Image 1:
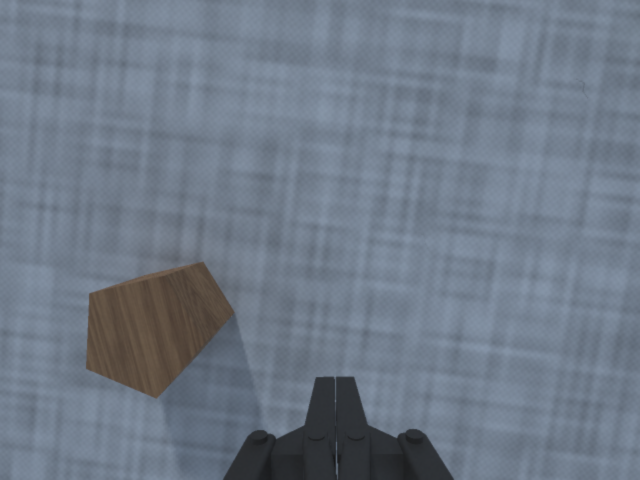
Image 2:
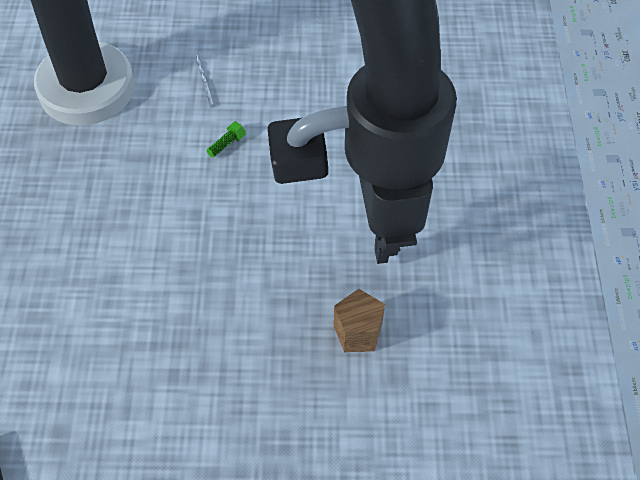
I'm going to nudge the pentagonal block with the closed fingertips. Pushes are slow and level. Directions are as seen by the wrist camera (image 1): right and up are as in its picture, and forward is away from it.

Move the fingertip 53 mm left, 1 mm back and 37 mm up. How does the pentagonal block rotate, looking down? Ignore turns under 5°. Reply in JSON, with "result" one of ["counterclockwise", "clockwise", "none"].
{"result": "counterclockwise"}

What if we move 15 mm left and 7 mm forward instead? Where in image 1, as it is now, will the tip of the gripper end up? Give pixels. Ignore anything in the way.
[296, 381]

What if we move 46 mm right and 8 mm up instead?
[460, 367]

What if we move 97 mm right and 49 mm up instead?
[596, 257]

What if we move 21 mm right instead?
[392, 388]

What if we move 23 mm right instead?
[397, 388]

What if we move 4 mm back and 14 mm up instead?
[335, 352]
